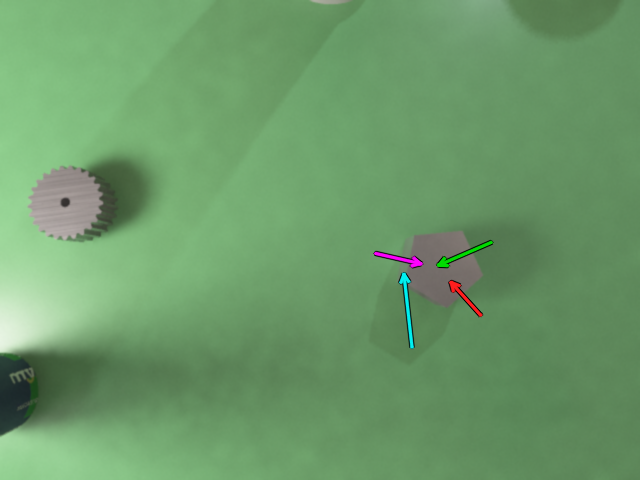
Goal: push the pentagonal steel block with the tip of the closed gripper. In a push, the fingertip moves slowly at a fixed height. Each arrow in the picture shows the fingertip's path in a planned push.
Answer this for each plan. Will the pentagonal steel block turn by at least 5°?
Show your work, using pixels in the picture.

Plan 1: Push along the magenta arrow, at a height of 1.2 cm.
Center of mass: (436, 266)
Path: (375, 253) to (420, 263)
The line of the push goes through the center of mass.
That leaves almost no lever to turn it.
Answer: No
